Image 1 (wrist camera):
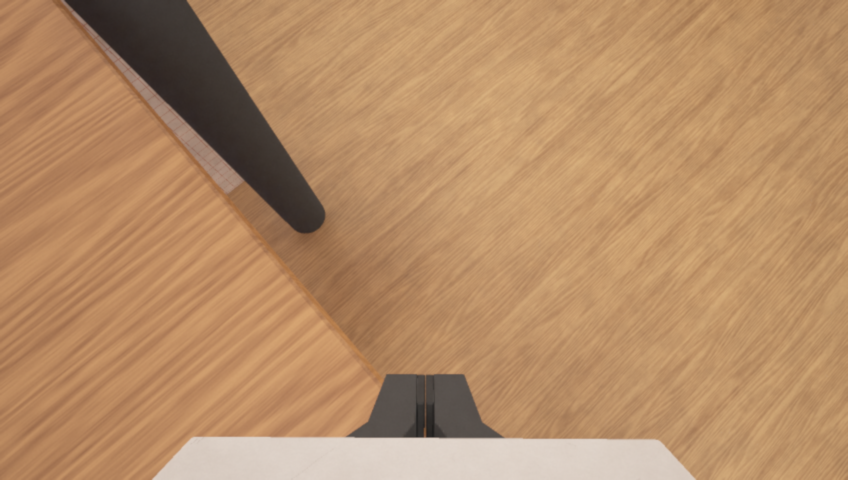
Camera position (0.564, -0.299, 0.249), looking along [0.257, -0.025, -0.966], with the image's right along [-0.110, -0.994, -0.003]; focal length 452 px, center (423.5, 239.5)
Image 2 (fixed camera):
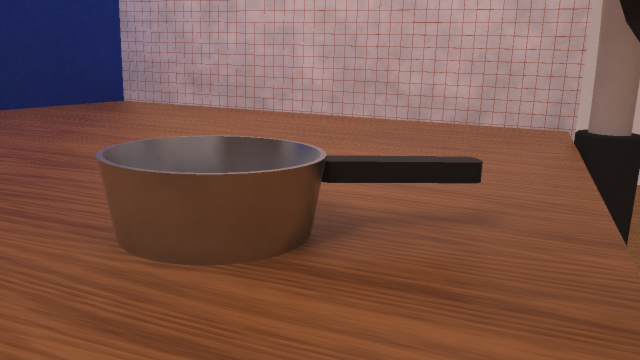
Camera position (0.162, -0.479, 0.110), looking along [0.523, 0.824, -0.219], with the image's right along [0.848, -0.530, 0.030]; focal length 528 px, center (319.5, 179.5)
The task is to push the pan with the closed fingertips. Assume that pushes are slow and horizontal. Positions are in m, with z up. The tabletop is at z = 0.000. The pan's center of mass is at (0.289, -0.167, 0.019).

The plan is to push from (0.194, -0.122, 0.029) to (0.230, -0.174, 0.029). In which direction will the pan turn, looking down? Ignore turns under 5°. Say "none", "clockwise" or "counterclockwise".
counterclockwise
